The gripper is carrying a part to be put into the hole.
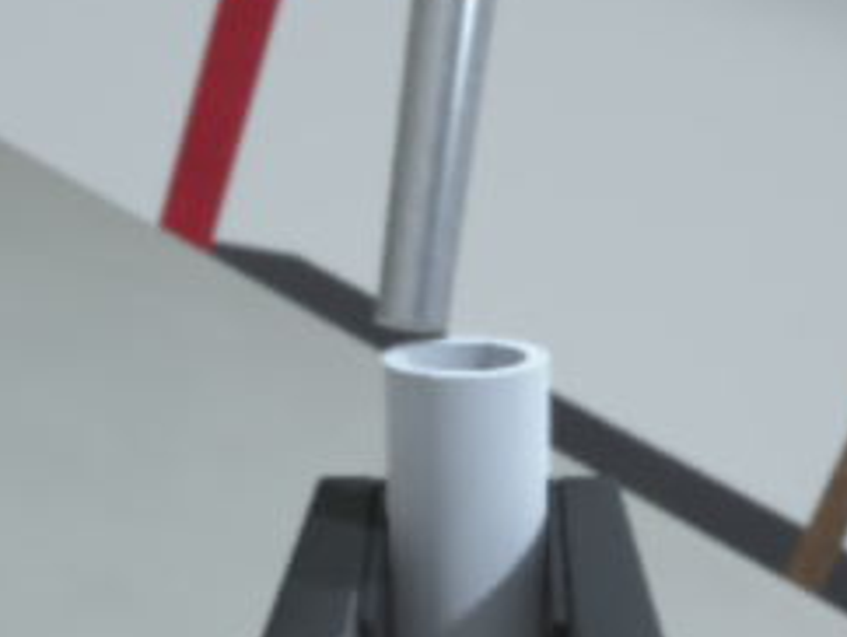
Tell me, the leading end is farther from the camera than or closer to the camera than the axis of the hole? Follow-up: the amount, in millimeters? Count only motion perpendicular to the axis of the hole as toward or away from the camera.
farther, 5.5 mm

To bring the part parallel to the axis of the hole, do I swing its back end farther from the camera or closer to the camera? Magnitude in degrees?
closer, 20 degrees

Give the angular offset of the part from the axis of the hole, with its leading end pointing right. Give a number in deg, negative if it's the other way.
-8

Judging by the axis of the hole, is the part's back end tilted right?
yes

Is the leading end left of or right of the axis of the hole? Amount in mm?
left, 4.8 mm

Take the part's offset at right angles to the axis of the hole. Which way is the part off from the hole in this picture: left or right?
left
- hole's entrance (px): (465, 356)
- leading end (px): (411, 326)
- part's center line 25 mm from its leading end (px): (447, 48)
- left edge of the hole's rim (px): (402, 357)
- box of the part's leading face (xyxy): [374, 318, 447, 333]
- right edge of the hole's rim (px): (528, 355)
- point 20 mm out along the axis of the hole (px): (463, 116)
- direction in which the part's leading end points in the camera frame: [-0.13, 0.99, 0.05]
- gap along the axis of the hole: 1.5 mm
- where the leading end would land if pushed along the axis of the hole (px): (411, 342)
